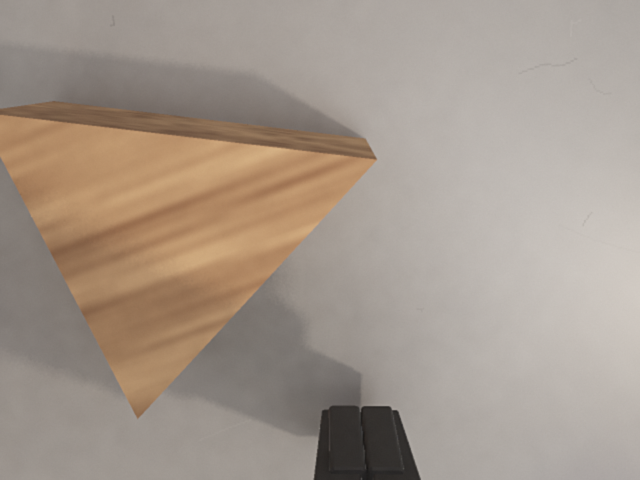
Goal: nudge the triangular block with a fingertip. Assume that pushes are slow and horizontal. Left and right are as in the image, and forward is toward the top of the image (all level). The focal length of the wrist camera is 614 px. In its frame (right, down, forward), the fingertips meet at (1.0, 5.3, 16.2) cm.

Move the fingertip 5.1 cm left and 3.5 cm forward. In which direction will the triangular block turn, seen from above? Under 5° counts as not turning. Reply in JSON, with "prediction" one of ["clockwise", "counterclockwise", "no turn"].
{"prediction": "clockwise"}
